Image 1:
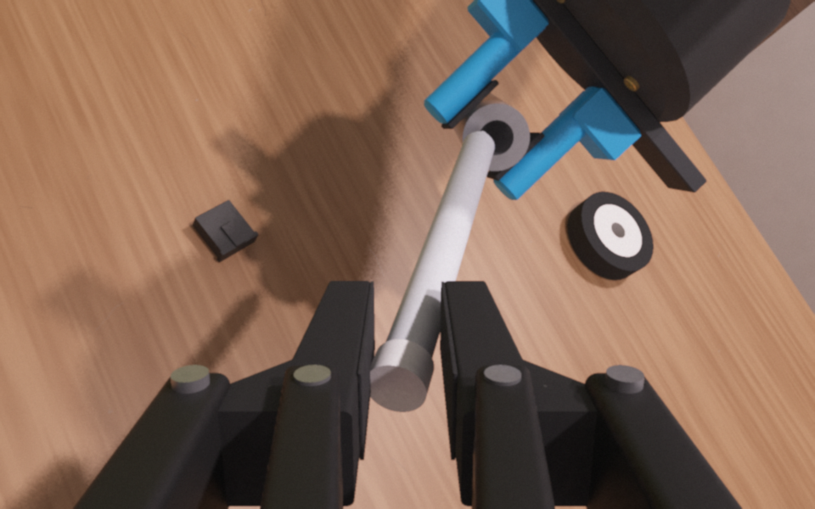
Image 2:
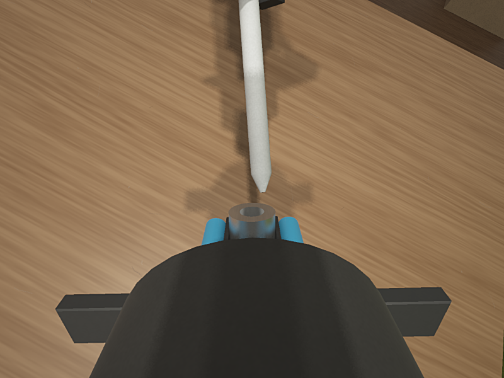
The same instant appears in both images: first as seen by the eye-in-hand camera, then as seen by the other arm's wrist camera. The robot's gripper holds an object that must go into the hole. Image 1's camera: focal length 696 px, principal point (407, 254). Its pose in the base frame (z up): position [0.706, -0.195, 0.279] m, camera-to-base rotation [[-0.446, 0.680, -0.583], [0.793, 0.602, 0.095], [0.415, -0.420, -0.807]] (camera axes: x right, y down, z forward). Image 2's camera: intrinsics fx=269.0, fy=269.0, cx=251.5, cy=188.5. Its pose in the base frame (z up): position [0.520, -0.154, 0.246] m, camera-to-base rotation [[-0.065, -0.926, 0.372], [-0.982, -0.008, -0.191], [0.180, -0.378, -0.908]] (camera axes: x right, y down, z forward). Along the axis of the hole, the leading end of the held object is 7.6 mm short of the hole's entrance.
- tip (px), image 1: (482, 134)
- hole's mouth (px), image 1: (496, 137)
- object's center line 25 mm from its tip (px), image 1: (468, 175)
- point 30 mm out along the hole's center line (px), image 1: (510, 153)
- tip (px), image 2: (262, 192)
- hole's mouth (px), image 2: (251, 211)
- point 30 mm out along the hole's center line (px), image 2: (250, 139)
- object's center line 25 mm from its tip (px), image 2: (258, 132)
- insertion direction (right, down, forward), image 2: [0.02, 0.95, 0.32]
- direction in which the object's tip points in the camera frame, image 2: [0.07, 1.00, -0.04]
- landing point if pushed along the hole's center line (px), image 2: (262, 209)
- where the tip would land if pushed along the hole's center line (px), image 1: (480, 131)
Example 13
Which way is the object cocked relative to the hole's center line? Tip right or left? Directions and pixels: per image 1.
right
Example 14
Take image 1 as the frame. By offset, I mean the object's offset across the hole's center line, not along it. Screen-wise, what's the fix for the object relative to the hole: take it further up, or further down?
Take it further down on the screen.
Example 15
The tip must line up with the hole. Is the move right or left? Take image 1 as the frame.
right
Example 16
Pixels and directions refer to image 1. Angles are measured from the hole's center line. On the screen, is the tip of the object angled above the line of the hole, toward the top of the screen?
Yes
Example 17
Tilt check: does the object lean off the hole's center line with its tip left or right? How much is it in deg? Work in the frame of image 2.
right, 3 degrees
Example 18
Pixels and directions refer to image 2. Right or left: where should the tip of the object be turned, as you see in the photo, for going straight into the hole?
left
